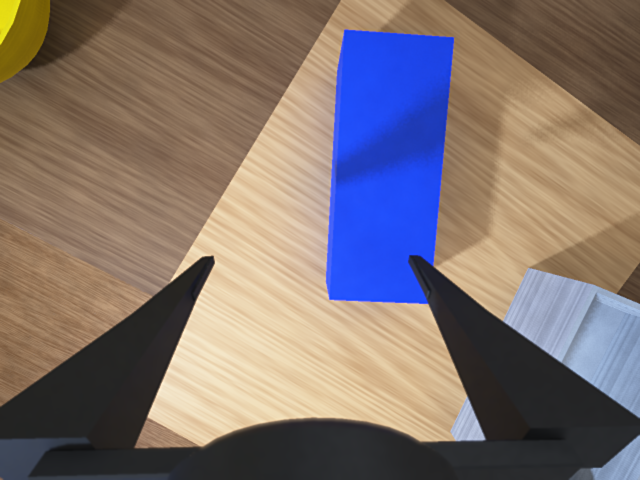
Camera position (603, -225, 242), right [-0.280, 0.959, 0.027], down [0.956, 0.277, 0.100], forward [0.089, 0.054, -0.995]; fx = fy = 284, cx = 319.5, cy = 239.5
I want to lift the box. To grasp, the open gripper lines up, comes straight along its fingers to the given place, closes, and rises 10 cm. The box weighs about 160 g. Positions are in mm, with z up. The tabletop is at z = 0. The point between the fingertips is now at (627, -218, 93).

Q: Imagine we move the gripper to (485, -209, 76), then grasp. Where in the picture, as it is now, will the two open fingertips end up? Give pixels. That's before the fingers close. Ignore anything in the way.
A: (305, 10) and (492, 13)

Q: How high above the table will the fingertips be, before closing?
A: 76 mm

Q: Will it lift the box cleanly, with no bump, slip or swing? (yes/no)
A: no
